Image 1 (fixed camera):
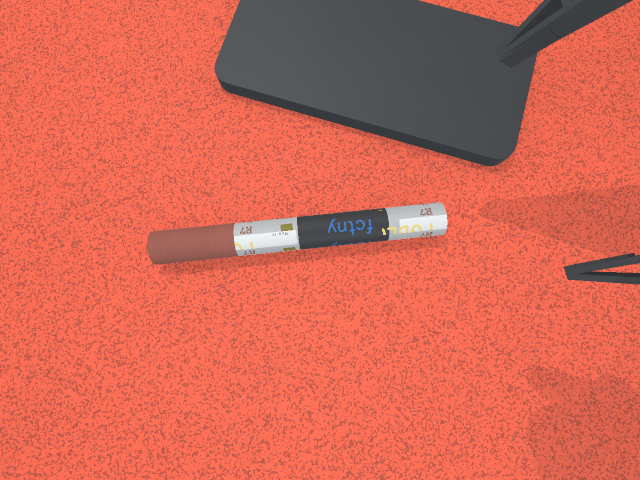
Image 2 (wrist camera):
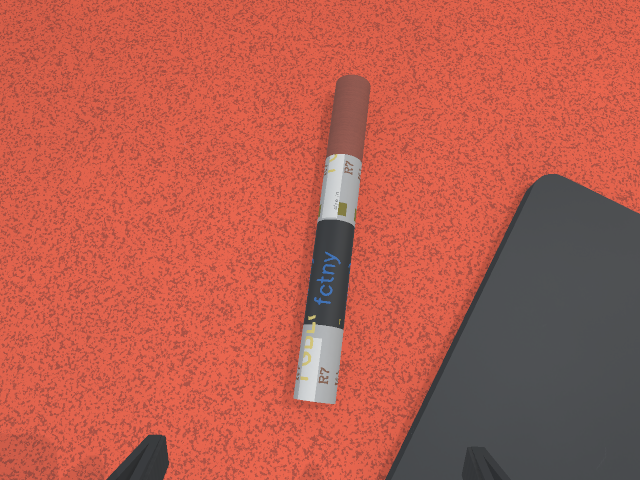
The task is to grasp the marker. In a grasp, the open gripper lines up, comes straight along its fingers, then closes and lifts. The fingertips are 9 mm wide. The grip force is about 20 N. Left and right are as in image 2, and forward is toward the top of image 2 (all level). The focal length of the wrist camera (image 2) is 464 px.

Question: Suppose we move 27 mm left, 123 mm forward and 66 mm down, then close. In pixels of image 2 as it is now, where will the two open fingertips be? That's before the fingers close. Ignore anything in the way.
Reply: [179, 130] and [333, 135]

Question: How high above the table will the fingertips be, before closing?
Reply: 9 mm

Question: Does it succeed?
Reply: No.

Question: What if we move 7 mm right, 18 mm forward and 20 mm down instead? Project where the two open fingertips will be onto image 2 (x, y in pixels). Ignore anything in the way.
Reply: [218, 370] and [460, 378]

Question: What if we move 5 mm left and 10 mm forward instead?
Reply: [149, 404] and [437, 415]
